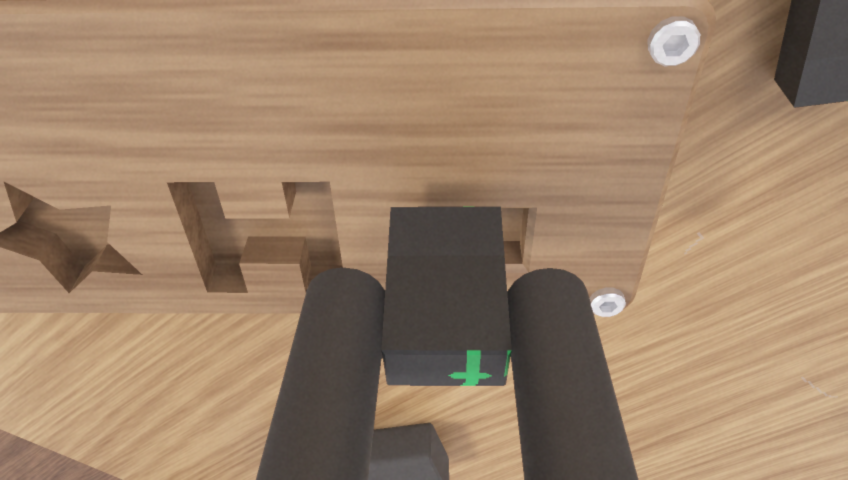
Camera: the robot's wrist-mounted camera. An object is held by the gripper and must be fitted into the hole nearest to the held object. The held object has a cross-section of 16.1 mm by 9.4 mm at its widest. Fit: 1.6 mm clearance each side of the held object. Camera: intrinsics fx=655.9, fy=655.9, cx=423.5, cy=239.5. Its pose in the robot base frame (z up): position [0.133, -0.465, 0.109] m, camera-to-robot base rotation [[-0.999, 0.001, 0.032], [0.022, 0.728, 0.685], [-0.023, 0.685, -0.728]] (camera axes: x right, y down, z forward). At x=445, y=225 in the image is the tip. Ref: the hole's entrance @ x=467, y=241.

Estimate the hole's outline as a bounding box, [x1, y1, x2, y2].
[407, 212, 529, 268]

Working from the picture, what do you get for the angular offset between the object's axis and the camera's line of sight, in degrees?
50

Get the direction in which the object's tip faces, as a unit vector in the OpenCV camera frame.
[0.02, -0.78, 0.62]

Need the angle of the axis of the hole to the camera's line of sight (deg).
43

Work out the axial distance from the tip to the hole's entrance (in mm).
5.0

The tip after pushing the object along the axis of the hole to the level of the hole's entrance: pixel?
x=445, y=204

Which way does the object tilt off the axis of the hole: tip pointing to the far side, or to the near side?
near side

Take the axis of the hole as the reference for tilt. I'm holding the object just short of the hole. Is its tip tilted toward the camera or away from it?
Toward the camera.

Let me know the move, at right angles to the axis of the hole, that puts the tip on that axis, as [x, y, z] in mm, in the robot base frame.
[-3.6, 8.1, 0.0]

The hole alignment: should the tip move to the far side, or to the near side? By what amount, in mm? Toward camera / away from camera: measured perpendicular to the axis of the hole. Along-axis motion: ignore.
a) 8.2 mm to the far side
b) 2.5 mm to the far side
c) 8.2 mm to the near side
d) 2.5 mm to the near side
a

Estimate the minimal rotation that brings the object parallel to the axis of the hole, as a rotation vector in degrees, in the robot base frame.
[8, 0, 0]

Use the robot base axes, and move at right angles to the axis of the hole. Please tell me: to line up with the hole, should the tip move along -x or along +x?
-x
